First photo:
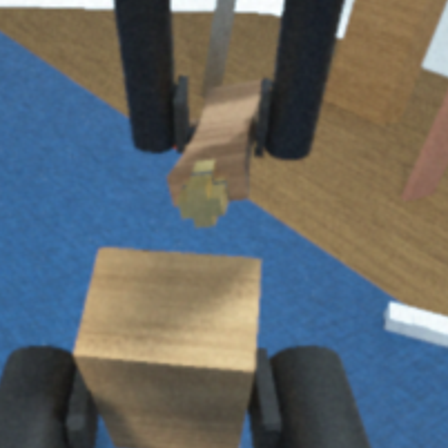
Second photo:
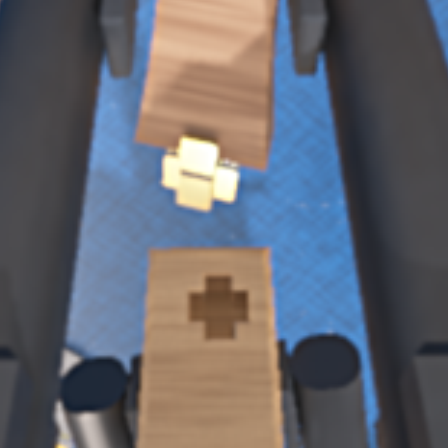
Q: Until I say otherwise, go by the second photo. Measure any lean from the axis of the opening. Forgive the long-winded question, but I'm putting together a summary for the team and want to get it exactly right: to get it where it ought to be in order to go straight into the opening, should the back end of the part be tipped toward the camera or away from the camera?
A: Toward

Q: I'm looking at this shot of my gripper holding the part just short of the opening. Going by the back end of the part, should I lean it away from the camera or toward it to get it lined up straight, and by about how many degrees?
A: Toward the camera, 14.7°

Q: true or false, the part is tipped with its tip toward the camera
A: true

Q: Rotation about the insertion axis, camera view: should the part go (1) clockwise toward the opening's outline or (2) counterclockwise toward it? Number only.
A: 2

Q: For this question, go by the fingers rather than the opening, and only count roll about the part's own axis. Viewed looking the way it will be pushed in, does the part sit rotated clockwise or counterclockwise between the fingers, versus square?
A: clockwise

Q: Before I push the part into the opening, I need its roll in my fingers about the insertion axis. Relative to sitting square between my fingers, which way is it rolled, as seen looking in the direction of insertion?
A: Clockwise

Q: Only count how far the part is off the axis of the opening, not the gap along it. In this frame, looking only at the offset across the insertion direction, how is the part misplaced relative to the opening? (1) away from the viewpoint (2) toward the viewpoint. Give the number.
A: 1

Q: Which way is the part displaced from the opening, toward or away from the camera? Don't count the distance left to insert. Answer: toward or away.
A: away

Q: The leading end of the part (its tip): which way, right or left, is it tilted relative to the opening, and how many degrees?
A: Left, 5.3°

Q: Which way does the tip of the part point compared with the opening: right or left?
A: Left

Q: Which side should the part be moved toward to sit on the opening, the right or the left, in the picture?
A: right

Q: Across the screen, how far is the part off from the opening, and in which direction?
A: 2.0 mm to the left

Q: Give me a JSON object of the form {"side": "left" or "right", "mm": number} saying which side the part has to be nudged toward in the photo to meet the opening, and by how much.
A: {"side": "right", "mm": 2.0}
